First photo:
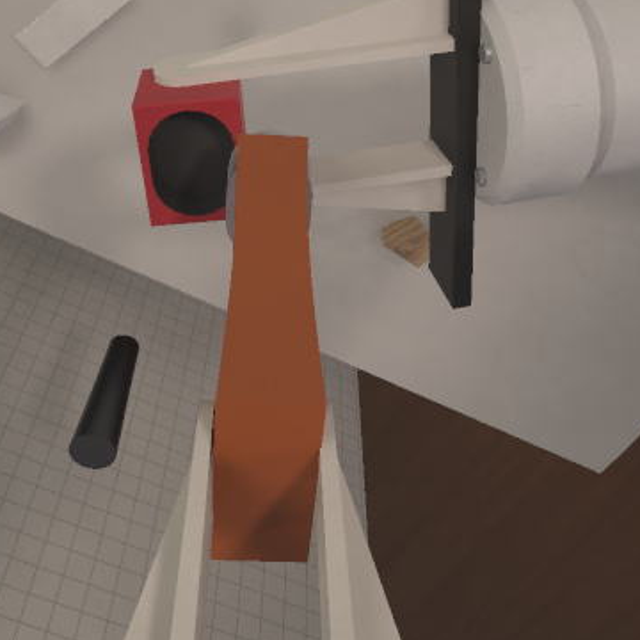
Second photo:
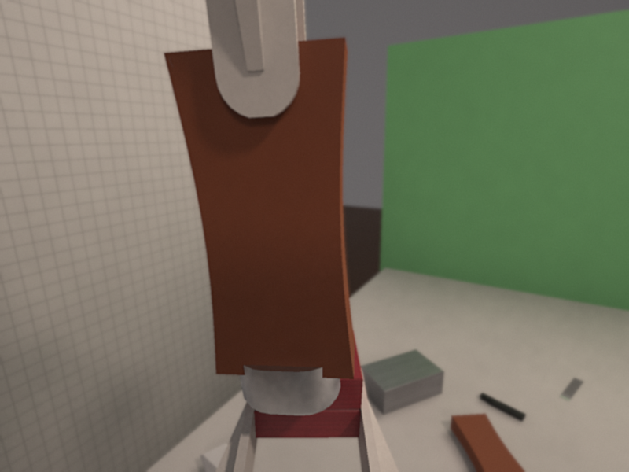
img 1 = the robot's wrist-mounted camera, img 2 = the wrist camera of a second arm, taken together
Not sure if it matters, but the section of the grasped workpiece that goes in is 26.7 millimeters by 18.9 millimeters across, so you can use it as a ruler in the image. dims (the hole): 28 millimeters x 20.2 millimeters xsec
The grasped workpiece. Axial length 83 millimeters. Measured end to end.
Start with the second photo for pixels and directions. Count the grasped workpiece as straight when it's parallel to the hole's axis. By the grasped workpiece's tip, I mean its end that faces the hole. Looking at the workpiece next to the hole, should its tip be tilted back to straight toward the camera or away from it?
Its tip should be tilted back away from the camera.
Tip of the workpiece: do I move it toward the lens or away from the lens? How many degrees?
Away from the lens, 3°
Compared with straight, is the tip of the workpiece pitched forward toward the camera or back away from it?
The tip is pitched forward toward the camera.
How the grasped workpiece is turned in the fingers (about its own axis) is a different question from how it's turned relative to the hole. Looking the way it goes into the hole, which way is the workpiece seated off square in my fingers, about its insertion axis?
Clockwise
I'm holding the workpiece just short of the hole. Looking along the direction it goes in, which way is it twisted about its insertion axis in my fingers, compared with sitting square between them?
Clockwise
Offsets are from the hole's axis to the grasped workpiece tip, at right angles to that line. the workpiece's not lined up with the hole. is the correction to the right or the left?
to the right
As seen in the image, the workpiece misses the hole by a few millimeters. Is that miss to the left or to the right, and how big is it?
To the left, 4.9 mm
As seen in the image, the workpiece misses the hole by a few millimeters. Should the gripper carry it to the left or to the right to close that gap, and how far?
To the right, 4.9 mm
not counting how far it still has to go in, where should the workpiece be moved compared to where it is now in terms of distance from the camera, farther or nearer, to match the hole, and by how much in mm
farther, 17.3 mm
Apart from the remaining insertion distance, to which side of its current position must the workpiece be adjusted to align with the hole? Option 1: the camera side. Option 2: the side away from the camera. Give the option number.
2
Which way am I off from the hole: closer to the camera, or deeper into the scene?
Closer to the camera.
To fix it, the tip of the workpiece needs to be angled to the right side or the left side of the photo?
It needs to be angled to the left side.
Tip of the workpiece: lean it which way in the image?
Left
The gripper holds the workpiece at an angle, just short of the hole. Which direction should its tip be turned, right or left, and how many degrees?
Left, 3 degrees
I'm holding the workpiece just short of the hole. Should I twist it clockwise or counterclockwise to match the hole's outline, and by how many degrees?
Counterclockwise, 7 degrees.
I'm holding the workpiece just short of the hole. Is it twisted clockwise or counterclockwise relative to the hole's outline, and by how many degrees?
Clockwise, 7 degrees.
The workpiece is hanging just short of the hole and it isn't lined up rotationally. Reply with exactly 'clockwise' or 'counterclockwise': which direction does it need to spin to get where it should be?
counterclockwise
